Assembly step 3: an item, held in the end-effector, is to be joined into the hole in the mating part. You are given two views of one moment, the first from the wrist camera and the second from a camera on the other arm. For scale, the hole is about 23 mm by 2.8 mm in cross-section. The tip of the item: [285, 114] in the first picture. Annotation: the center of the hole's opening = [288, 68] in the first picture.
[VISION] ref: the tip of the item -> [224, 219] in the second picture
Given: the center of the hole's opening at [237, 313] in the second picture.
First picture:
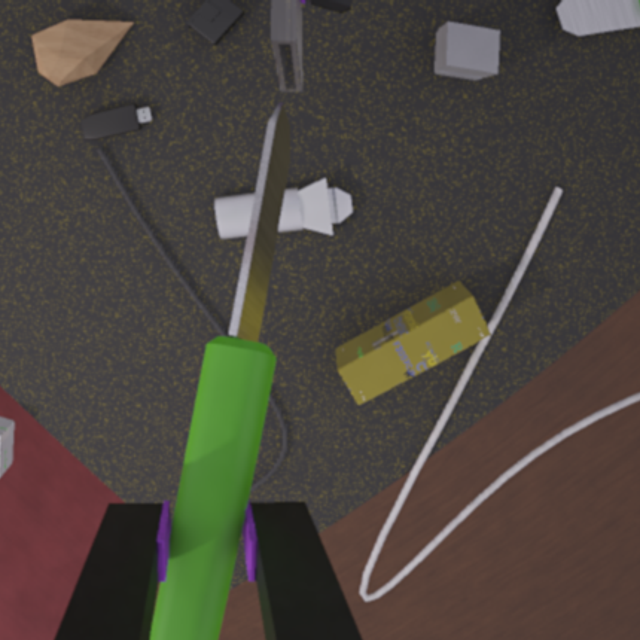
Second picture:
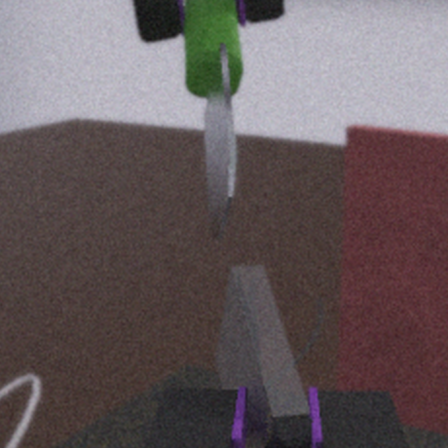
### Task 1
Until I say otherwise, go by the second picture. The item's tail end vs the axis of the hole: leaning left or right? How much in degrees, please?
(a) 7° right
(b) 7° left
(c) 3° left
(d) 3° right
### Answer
a

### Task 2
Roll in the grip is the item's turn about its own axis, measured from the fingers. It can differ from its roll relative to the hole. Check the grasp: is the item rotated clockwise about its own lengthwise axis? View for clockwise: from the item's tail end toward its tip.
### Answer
No

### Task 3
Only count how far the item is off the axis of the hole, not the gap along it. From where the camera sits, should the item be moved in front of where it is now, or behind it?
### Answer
behind

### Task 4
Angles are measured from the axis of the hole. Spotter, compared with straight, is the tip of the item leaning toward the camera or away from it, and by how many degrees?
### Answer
Toward the camera, 2°

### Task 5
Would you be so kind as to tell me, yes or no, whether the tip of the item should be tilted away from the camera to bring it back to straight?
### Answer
Yes

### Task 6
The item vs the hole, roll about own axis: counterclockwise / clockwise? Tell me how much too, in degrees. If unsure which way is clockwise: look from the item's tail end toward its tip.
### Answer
4° counterclockwise
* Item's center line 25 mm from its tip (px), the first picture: [267, 212]
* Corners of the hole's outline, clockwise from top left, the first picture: [278, 43], [290, 43], [296, 89], [285, 89]
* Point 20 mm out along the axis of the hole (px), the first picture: [287, 135]
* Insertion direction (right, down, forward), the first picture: [0.06, -1.00, 0.01]
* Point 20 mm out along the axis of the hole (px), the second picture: [218, 243]
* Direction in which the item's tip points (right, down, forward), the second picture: [0.10, 0.68, -0.73]
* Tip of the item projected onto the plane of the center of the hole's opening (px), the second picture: [243, 283]
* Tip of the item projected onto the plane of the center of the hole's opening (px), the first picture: [285, 51]

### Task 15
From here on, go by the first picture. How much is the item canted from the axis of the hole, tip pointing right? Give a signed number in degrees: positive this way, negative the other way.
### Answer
+8

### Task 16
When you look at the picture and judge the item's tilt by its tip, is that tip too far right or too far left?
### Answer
The tip is too far right.
